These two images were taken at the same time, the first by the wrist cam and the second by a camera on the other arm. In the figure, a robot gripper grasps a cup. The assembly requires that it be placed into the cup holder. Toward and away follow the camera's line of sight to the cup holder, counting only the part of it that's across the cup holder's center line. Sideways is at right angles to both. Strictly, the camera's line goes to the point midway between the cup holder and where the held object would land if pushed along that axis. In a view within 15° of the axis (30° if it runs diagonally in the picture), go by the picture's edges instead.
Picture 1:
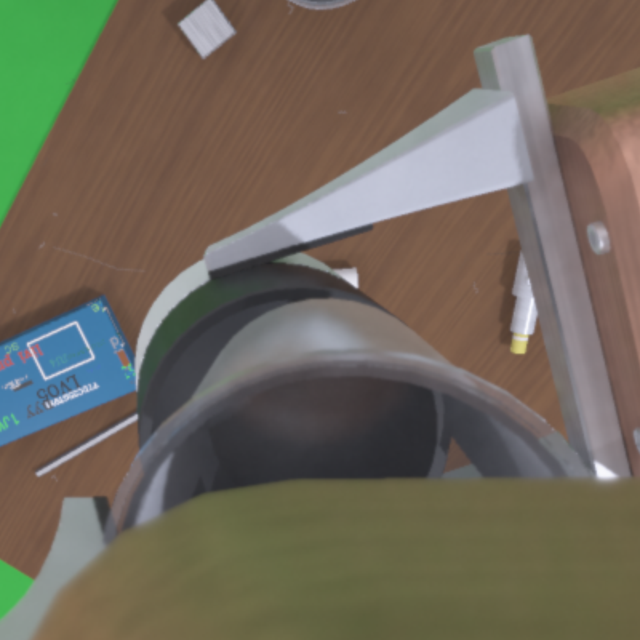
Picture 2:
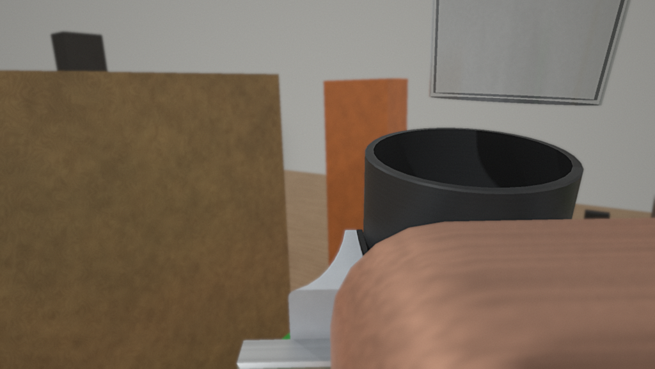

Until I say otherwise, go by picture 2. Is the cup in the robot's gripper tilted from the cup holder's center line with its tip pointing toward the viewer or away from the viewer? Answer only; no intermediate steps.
toward
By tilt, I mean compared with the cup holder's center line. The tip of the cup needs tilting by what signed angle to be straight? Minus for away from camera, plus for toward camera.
-8°
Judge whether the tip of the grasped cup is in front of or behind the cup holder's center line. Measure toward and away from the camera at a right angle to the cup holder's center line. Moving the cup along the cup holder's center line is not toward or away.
in front
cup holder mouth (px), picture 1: (292, 437)
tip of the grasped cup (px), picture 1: (322, 416)
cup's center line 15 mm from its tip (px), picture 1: (325, 445)
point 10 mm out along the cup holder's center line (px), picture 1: (302, 456)
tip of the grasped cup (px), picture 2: (508, 100)
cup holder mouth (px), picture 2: (466, 152)
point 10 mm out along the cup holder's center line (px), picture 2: (471, 112)
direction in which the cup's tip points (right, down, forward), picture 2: [-0.04, 0.97, 0.25]
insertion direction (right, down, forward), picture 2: [0.02, 0.93, 0.38]
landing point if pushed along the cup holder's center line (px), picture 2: (499, 156)
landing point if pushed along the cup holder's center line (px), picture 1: (306, 392)
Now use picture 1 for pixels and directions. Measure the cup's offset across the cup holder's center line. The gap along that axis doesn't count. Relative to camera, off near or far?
Near
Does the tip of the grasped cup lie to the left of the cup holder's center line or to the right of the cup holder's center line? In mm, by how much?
right, 5.6 mm
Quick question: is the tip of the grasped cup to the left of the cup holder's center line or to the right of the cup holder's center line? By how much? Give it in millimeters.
right, 5.6 mm
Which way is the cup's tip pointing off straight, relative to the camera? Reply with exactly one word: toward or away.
away
